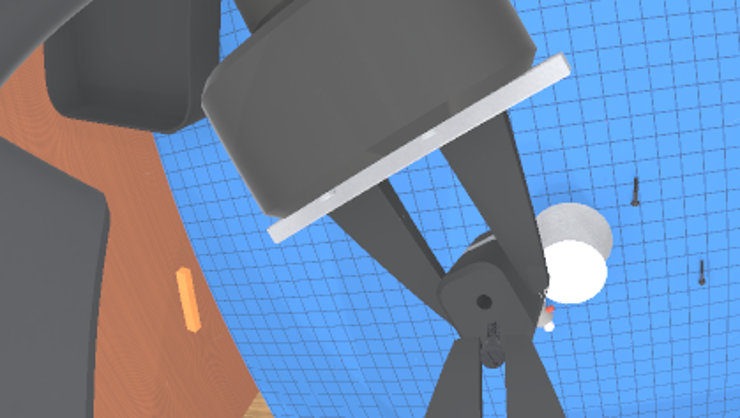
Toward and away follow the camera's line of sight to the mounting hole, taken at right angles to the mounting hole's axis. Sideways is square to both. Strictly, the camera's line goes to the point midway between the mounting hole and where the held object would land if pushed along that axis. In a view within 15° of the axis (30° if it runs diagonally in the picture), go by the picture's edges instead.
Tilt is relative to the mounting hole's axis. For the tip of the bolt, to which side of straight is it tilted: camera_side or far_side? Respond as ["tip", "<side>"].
["tip", "far_side"]

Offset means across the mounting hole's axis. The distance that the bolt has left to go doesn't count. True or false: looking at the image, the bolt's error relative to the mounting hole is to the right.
True

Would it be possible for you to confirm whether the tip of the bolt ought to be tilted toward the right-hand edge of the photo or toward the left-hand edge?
It ought to be tilted toward the right-hand edge.
